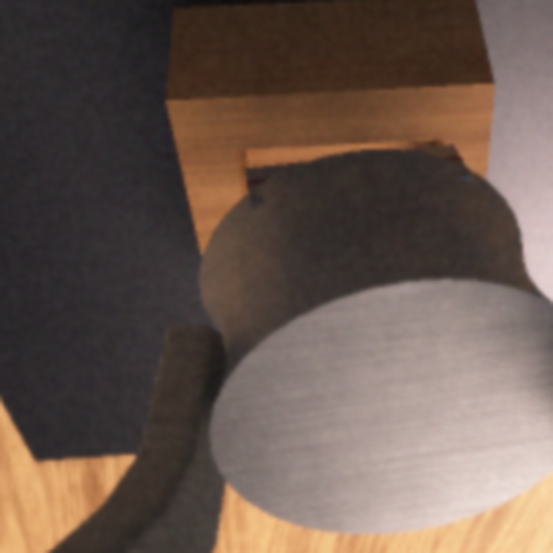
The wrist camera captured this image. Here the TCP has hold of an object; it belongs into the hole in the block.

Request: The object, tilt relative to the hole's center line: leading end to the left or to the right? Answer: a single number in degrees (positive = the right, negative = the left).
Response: -6.4
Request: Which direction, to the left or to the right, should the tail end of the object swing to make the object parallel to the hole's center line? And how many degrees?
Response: 6.4 degrees left
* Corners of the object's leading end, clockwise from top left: [249, 168], [446, 145], [447, 310], [274, 334]
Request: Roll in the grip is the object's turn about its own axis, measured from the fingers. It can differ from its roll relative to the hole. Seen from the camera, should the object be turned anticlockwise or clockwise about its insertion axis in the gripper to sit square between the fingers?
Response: Clockwise
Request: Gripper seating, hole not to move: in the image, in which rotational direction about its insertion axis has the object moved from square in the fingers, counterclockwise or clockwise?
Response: Counterclockwise
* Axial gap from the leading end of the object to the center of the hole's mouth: 11 mm
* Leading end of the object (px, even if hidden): [355, 244]
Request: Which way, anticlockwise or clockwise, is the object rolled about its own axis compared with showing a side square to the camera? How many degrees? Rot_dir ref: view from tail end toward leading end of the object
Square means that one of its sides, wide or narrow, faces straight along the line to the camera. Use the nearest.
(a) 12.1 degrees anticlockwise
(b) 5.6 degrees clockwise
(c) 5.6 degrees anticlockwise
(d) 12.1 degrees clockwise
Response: d
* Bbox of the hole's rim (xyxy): [240, 143, 437, 291]
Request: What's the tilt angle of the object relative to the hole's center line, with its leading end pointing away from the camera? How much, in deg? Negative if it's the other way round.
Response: 15.3
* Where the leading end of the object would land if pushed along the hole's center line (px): [350, 186]
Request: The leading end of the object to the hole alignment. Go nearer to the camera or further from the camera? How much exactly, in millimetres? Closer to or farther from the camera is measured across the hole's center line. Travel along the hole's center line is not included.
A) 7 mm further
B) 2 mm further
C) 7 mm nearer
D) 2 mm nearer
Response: A
